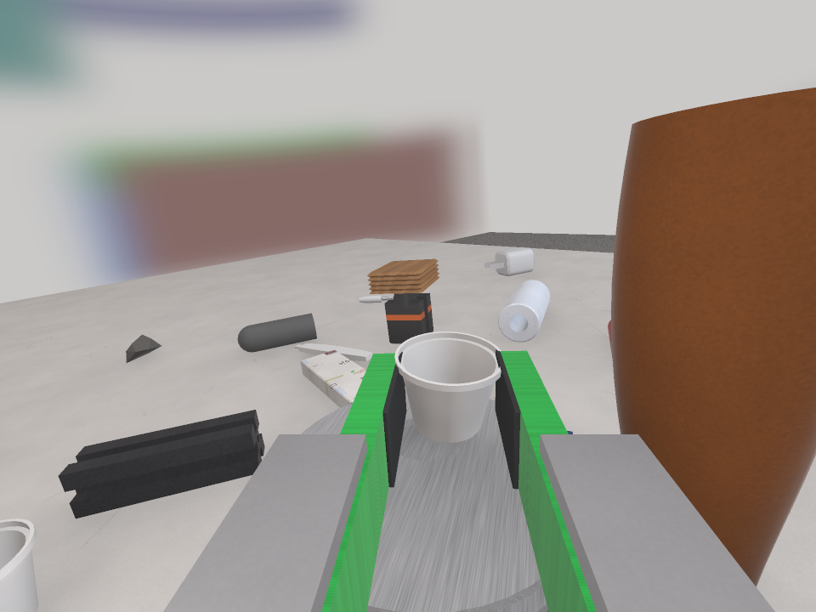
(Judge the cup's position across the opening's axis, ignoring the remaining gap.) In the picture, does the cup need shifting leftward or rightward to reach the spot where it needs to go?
It needs shifting leftward.
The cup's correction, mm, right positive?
-7 mm
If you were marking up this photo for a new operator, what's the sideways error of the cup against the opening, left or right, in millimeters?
Right, 7 mm
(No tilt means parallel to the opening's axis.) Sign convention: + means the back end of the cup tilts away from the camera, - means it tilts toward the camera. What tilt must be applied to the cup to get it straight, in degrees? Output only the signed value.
+5.1
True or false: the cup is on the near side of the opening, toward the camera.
True
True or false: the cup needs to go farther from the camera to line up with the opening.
True
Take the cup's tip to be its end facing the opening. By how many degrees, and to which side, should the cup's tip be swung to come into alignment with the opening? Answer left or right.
2.0 degrees, right
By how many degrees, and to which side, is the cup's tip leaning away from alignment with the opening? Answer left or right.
2.0 degrees, left
